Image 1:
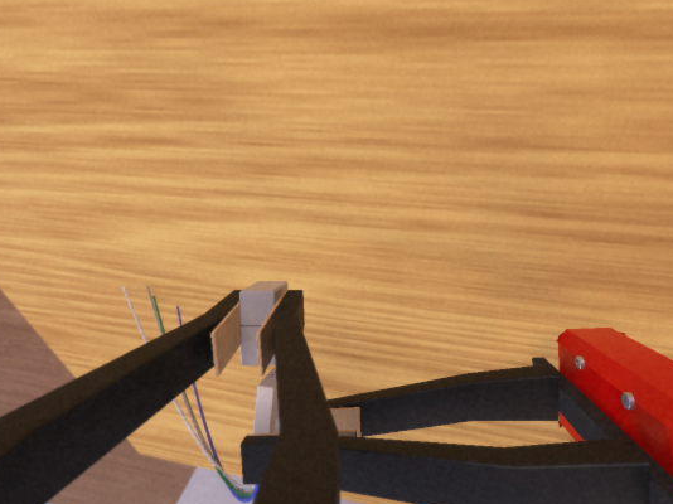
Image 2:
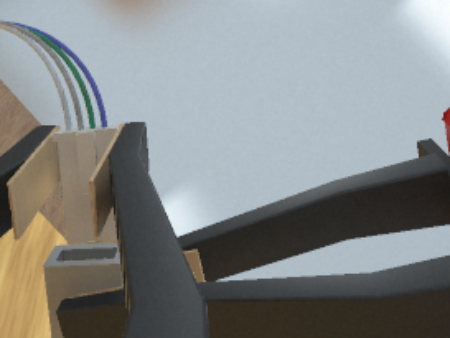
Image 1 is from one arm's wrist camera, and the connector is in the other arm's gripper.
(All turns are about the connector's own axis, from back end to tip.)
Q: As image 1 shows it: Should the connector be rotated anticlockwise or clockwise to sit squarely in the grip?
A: Anticlockwise

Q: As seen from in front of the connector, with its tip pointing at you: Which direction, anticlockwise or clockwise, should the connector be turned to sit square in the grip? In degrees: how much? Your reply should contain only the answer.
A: Anticlockwise, 5 degrees

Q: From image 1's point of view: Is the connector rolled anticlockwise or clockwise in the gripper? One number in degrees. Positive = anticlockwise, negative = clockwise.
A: -5

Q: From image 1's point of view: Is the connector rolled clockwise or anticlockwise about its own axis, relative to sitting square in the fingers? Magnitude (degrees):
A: Clockwise, 5 degrees
